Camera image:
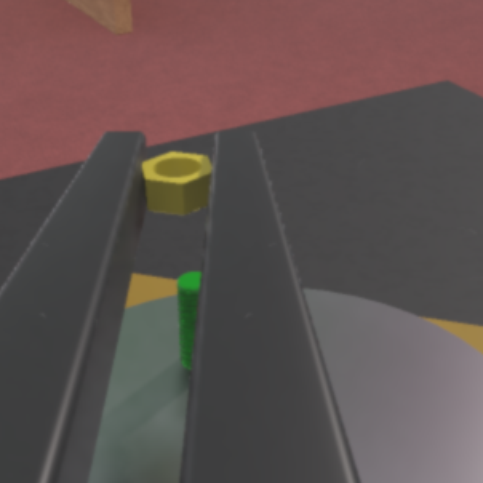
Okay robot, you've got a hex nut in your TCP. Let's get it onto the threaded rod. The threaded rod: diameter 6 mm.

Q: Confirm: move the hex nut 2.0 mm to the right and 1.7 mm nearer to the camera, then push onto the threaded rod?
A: Yes. It's already straight, so go ahead.
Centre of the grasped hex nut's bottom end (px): (179, 199)
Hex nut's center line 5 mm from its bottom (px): (177, 167)
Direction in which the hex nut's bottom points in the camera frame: [0.02, 0.91, 0.41]
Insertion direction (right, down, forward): [0.01, 0.91, 0.41]
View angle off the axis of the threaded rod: 60°
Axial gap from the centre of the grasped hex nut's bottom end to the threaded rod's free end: 12.5 mm
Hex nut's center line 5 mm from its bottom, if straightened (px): (177, 167)
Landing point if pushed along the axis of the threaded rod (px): (182, 275)
